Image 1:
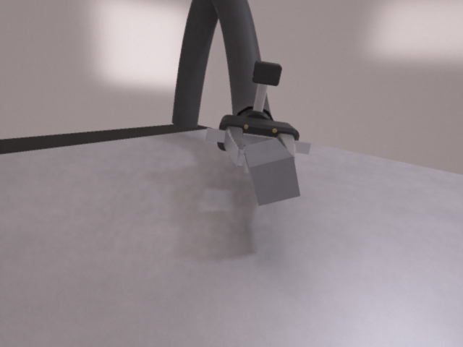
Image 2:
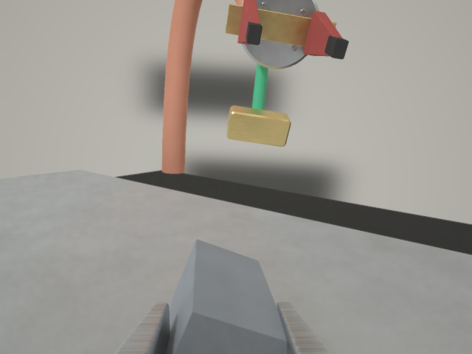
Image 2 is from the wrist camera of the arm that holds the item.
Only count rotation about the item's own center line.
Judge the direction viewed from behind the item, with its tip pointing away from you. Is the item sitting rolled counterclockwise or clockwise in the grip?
clockwise
